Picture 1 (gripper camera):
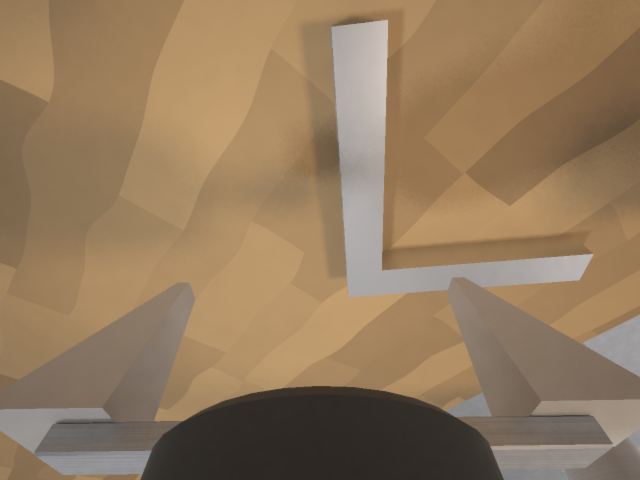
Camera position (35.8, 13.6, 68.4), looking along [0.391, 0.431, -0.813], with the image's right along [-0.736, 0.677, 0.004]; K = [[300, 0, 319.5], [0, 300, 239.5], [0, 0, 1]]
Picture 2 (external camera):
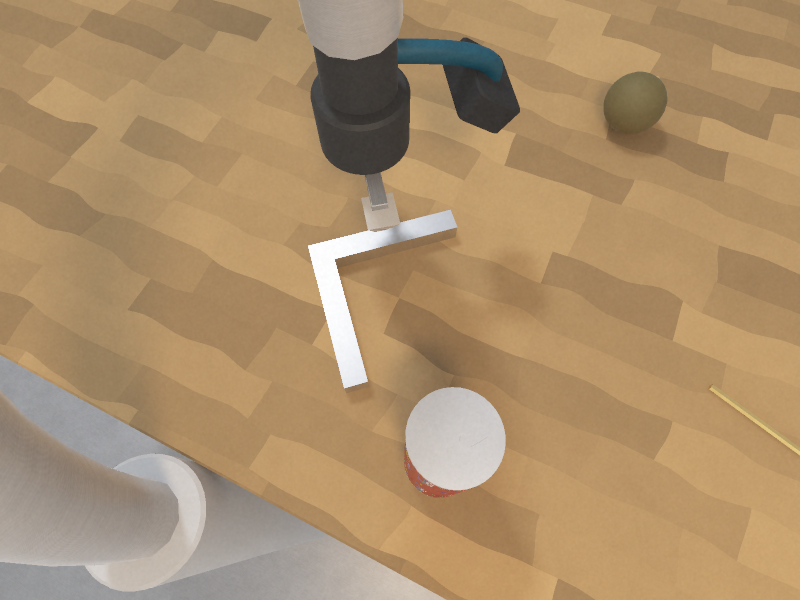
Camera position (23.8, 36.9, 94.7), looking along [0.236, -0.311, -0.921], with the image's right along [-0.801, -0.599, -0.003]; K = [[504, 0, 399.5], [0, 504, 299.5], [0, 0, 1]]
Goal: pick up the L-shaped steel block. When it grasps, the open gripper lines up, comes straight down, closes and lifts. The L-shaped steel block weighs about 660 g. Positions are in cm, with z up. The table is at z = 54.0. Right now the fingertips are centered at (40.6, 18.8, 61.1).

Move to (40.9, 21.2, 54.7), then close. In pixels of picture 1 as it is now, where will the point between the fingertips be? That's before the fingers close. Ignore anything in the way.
(345, 230)

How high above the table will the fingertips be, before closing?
0.7 cm

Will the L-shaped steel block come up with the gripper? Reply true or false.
true

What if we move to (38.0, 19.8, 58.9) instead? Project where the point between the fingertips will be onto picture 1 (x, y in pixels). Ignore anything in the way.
(389, 225)

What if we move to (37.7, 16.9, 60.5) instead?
(348, 186)

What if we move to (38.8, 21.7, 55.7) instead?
(384, 223)

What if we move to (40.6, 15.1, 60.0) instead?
(238, 198)

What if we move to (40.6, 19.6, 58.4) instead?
(332, 251)

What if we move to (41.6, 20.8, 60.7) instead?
(336, 319)

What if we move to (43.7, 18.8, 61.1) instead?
(259, 328)
